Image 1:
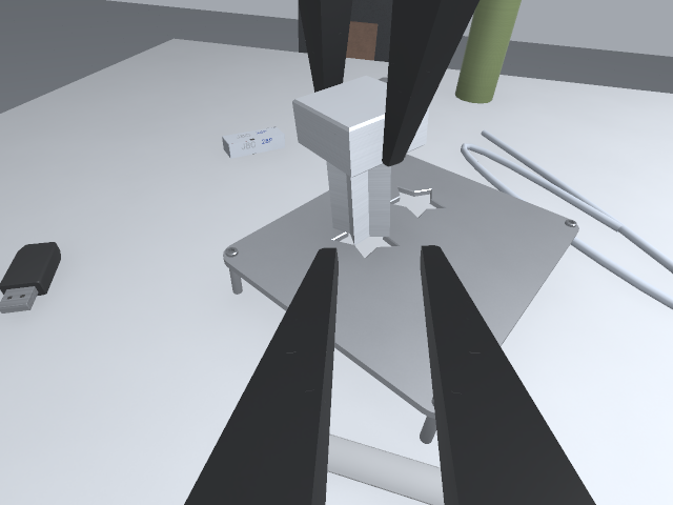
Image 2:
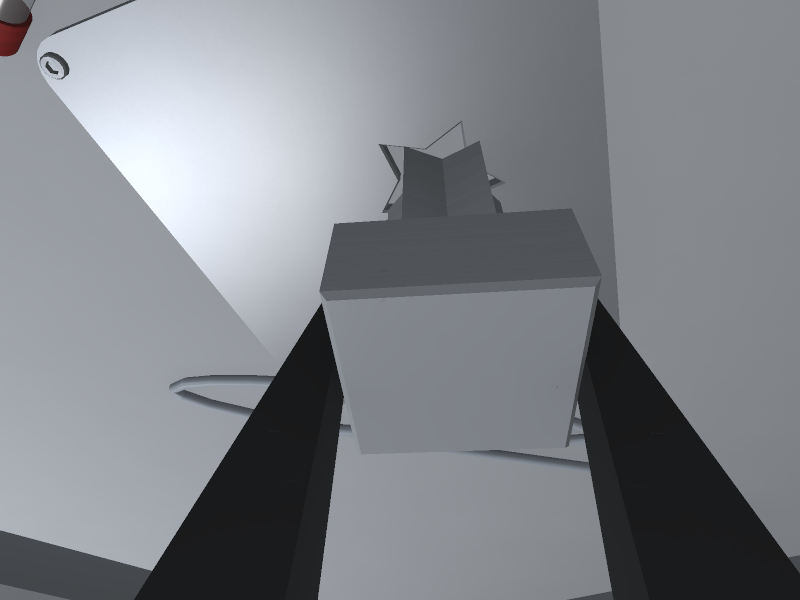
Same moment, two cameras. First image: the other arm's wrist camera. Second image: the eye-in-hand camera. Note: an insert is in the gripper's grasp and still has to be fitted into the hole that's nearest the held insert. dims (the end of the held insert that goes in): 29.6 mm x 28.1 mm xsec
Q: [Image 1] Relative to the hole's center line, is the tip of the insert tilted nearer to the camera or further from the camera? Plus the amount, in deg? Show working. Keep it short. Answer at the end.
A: If it were straight, the insert would be seen about 54° from end-on
It's seen about 52° from end-on
Its rear end leans 54 - 52 = 2° nearer to the camera, so its tip points further from the camera
So: 2° further
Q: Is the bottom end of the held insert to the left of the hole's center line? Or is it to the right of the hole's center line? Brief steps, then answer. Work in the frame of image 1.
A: Tip at (363, 226), hole at (366, 236)
Gap along the axis ≈ 5.0 mm
Pushed straight in, it lands at (362, 234)
Its miss has a component of 3.7 px to the left
Scale that way ≈ 1.93 px/mm
Offset = 3.7 / 1.93 = 1.9 mm
So: left
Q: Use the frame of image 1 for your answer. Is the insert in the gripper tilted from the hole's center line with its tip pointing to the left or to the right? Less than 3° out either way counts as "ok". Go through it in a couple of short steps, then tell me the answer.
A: Tip at (363, 226)
50 mm back along its center line: (360, 135)
If it were straight, that would be at (374, 133)
The difference has a component of 13.6 px to the left
At about 2.33 px/mm, that's 13.6 / 2.33 = 5.8 mm
Its rear end leans asin(5.8 / 50) = 7° that way, so its tip points to the right
So: right
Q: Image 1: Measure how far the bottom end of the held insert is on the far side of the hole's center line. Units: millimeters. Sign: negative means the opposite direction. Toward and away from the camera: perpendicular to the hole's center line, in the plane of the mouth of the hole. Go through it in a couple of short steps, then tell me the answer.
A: Image 1: tip at (363, 226), hole at (366, 236)
Image 2: tip at (443, 189), hole at (436, 181)
Let g be the gap along the axis, d the offset away from image 1's camera, and s the offset to the right in image 1
s ≈ -1.9 mm
In image 1 it looks 4.6 mm out along the axis: 0.79 g + 0.61 d = 4.6
In image 2 it looks 2.0 mm across the axis (right is positive): 0.77 d - 0.63 s = 2.0
Solving: g = 5.0 mm, d = 1.0 mm
So: 1.0
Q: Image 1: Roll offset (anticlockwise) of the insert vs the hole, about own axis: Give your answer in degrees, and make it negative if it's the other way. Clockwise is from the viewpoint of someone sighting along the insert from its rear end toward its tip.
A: -14
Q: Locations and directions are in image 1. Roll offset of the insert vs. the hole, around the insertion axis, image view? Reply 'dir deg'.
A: cw 14
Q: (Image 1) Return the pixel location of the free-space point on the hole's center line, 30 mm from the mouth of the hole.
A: (372, 185)
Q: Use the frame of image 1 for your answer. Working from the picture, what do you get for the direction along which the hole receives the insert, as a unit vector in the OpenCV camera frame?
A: [-0.05, 0.76, 0.64]
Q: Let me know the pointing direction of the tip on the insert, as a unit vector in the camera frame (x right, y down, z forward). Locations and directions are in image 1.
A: [0.07, 0.74, 0.67]
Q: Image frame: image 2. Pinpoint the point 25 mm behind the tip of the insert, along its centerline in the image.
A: (448, 243)
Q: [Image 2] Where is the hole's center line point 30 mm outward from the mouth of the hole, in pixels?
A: (434, 257)
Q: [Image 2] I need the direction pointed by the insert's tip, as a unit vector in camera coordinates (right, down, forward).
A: [0.02, -0.64, 0.77]
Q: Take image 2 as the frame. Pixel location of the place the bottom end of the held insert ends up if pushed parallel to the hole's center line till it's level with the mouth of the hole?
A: (443, 178)
